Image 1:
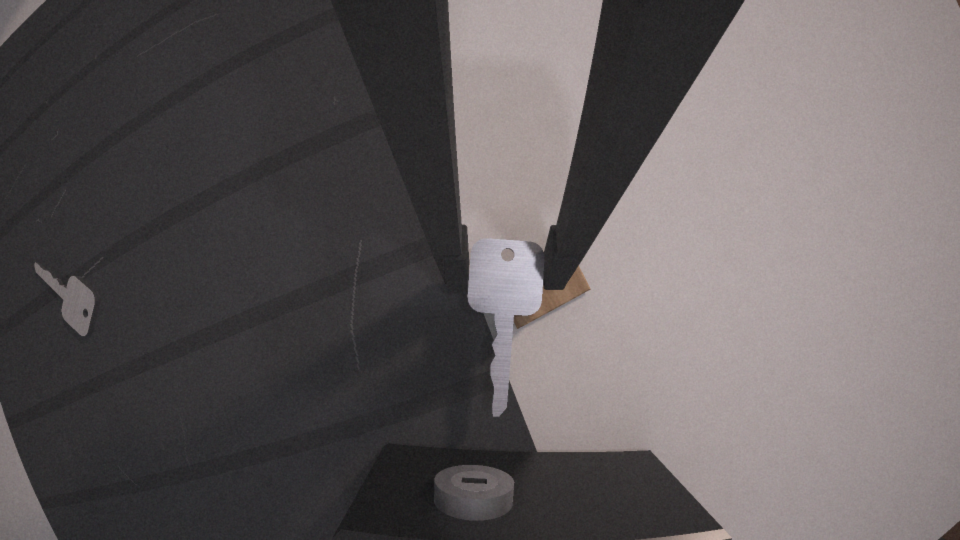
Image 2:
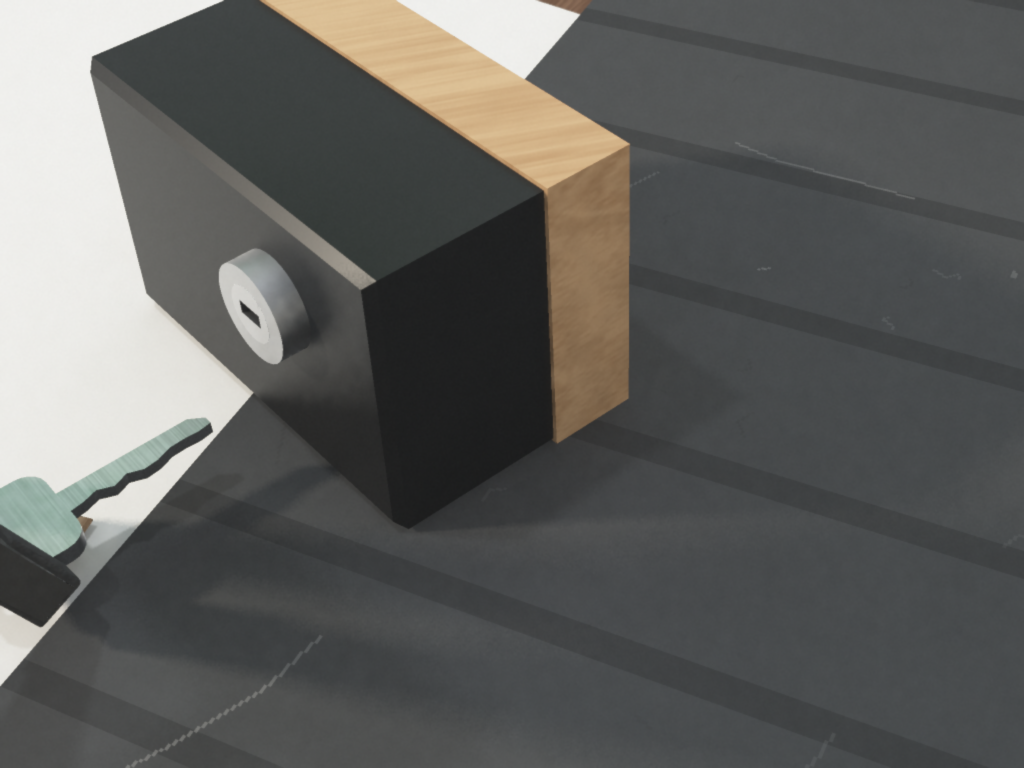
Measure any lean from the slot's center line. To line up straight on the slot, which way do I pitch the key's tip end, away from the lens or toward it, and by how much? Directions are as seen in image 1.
Away from the lens, 2°

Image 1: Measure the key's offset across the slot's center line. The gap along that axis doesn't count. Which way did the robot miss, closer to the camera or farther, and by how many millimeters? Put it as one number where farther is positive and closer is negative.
+25.6 mm

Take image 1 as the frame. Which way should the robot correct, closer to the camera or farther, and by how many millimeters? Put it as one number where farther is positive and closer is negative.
-25.6 mm

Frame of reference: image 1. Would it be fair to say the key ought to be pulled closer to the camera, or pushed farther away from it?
pulled

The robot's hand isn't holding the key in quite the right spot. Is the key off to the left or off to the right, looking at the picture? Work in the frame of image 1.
It's off to the right.
